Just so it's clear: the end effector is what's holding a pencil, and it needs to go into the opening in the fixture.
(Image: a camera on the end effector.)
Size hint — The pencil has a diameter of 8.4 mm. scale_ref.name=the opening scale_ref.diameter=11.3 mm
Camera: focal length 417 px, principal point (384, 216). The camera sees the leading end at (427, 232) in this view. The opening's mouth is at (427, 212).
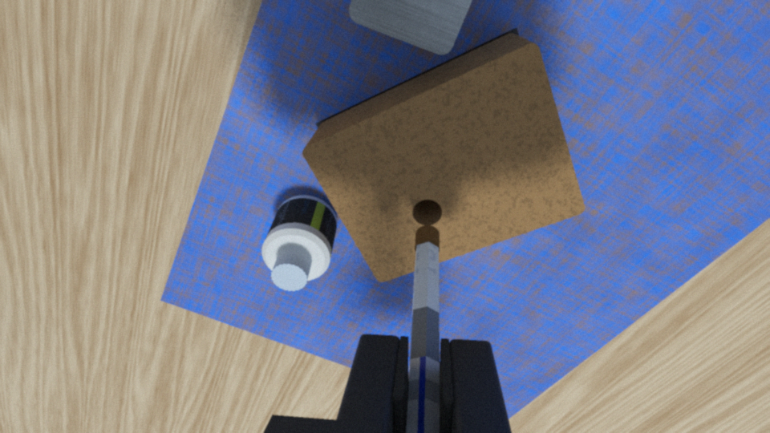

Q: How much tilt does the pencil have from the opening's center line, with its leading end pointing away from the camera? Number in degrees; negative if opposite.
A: -8
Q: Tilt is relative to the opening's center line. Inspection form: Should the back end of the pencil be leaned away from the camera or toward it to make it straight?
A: The back end should be leaned 8° toward the camera.
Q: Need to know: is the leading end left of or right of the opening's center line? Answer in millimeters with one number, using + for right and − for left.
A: -0.3
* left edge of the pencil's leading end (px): (418, 232)
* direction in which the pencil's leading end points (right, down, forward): [0.10, -0.60, 0.80]
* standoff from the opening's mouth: 13.8 mm
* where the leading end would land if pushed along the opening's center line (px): (426, 214)
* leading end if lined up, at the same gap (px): (428, 231)
